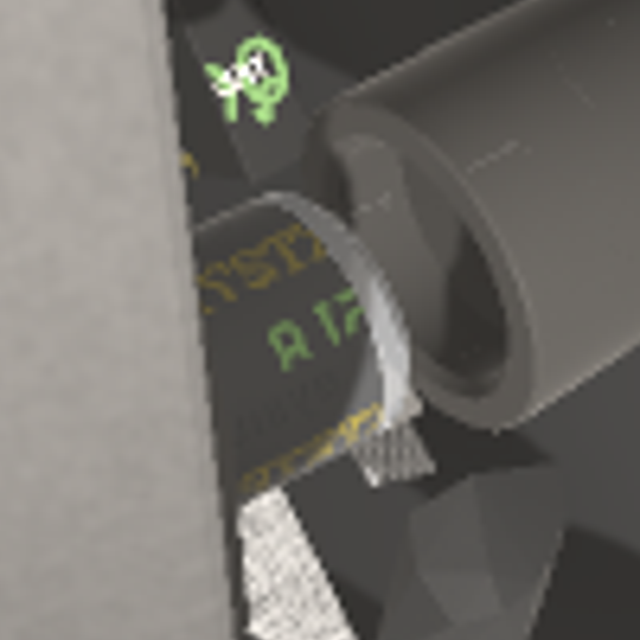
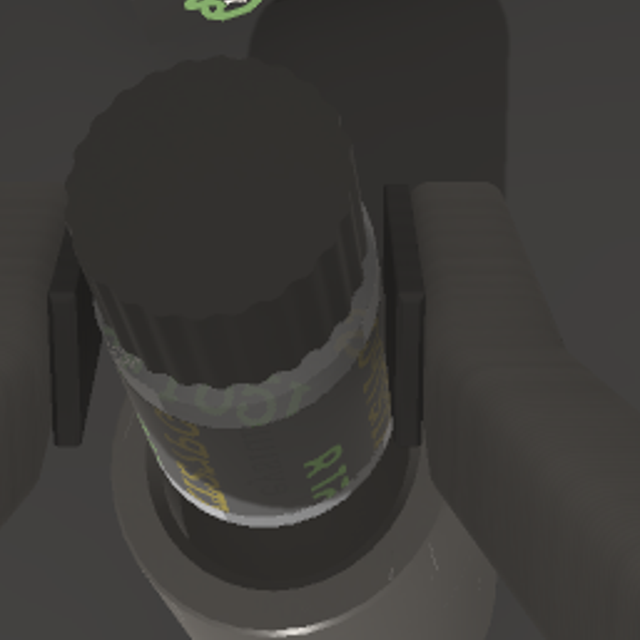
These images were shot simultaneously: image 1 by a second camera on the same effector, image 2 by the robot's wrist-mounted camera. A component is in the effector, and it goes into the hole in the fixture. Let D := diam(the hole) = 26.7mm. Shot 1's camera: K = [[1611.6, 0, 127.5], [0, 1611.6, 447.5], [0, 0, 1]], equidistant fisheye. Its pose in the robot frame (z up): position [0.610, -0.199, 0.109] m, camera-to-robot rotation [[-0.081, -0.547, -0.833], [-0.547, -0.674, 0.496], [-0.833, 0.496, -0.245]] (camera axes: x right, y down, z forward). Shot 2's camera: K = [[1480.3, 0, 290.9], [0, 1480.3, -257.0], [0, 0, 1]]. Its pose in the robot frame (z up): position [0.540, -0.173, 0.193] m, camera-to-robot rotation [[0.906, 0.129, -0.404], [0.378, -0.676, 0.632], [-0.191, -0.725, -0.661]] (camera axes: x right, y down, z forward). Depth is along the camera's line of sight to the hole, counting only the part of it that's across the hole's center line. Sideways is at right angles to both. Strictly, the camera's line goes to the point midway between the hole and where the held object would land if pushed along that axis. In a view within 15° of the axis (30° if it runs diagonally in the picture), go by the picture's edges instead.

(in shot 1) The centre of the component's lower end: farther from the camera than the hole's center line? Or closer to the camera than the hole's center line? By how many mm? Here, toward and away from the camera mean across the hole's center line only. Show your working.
Shot 1: leading end at [340, 303], hole at [411, 269]
Shot 2: leading end at [273, 400], hole at [281, 436]
Let g be the gap along the axis, d the offset away from shot 1's camera, and s the offset downward in shot 1
s ≈ -0.7 mm
In shot 1 it looks 7.6 mm out along the axis: 0.9 g + 0.44 d = 7.6
In shot 2 it looks 3.3 mm out along the axis: 0.42 g + 0.89 d - 0.17 s = 3.3
Solving: g = 8.7 mm, d = -0.5 mm
Final answer: Closer, 0.5 mm
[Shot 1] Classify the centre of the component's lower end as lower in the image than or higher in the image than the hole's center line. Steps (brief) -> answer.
Leading end at [340, 303], hole at [411, 269]
Gap along the axis ≈ 8.8 mm
Pushed straight in, it lands at [410, 262]
Its miss has a component of 6.9 px up in the image
Scale that way ≈ 10.11 px/mm
Offset = 6.9 / 10.11 = 0.7 mm
Final answer: Higher
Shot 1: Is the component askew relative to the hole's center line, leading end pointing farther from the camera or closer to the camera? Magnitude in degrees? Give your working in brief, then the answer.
If it were straight, the component would be seen about 67° from end-on
It's seen about 64° from end-on
Its back end leans 67 - 64 = 3° closer to the camera, so its leading end points farther from the camera
Final answer: Farther, 3 deg
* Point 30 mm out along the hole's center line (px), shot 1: [161, 418]
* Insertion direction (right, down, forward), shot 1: [0.83, -0.50, 0.24]
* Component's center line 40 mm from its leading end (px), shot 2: [212, 191]
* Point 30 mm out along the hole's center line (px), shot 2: [217, 300]
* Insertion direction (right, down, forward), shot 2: [0.19, 0.73, 0.66]
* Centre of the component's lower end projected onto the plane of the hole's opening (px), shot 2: [290, 436]
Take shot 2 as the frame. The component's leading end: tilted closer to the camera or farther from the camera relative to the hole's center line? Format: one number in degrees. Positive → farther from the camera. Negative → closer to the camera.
2
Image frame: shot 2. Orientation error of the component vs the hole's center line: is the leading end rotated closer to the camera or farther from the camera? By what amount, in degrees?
Farther, 2 deg
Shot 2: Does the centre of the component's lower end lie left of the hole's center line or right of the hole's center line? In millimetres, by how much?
Right, 0.8 mm
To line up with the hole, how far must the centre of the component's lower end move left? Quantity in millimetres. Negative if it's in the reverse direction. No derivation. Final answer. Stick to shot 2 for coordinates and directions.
0.8
